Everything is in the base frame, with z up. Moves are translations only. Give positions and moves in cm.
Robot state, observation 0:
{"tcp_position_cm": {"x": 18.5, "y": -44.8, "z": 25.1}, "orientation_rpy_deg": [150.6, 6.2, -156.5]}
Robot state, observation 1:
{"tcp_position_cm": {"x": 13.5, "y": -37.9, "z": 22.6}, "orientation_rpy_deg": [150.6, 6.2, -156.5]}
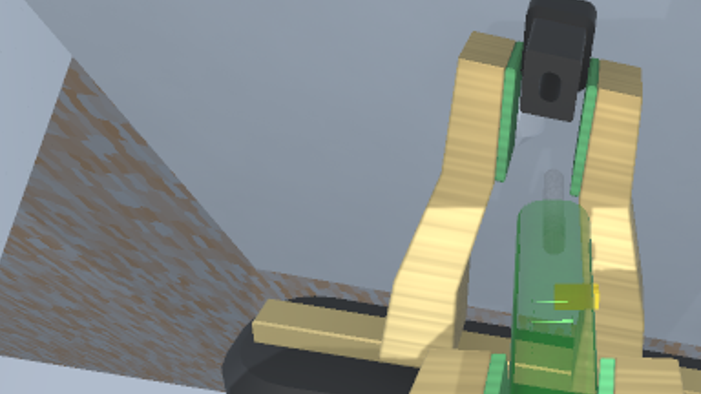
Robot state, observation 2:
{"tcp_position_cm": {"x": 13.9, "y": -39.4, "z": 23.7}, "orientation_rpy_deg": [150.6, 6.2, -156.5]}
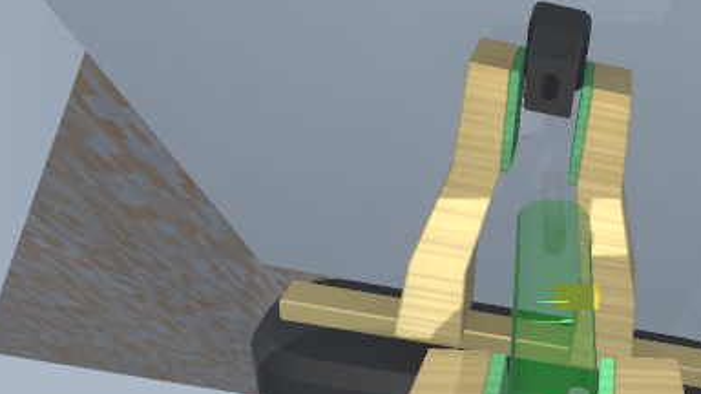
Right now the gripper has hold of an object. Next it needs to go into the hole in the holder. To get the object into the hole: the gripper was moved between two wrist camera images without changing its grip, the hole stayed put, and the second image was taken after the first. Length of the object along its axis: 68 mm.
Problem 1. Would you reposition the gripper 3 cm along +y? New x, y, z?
{"x": 13.9, "y": -36.4, "z": 23.7}
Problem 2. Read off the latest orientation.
[150.6, 6.2, -156.5]
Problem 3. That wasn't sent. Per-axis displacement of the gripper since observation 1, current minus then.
{"x": 0.4, "y": -1.5, "z": 1.1}
